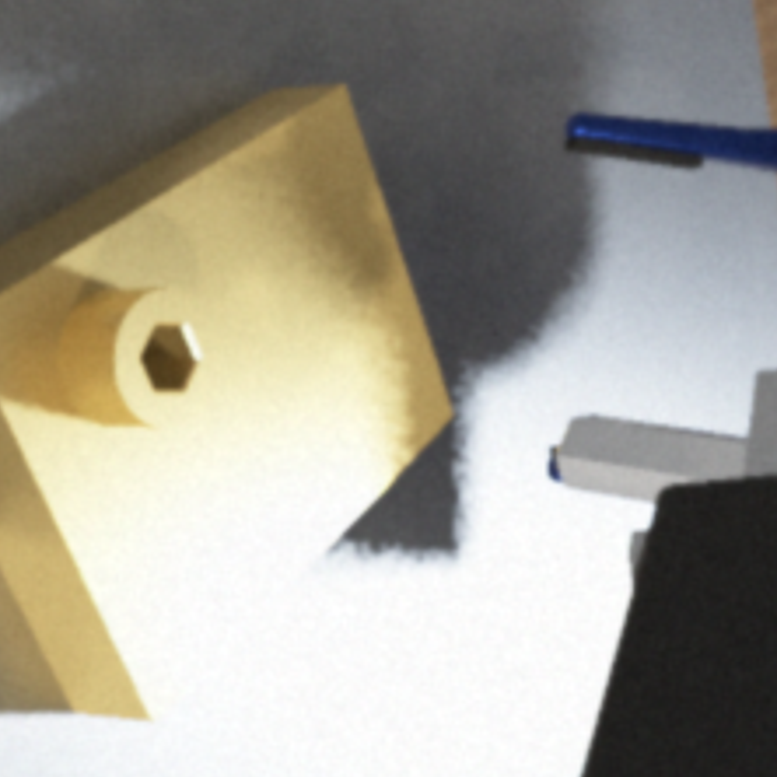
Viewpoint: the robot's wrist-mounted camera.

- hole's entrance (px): x=170, y=358
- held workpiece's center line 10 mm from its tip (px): x=658, y=463
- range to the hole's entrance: 20.3 cm
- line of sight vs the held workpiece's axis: 57.9 degrees
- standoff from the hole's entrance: 60 mm
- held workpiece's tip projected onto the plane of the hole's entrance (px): x=129, y=436
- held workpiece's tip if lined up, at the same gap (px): x=605, y=361
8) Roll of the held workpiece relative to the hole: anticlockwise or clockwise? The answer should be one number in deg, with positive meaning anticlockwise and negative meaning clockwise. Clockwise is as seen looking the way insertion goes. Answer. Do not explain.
2.7
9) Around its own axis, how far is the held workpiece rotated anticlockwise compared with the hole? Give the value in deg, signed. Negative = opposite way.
2.7
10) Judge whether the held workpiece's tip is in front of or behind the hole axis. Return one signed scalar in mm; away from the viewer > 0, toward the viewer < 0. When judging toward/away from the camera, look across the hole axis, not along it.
-6
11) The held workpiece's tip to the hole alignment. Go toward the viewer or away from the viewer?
away
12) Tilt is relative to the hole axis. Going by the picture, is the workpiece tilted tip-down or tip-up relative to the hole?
tip-up
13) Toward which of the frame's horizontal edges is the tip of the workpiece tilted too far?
Toward the top edge
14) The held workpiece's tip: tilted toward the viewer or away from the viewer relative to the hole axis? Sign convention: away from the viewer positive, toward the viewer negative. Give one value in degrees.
2.6
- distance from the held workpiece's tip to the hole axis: 11 mm
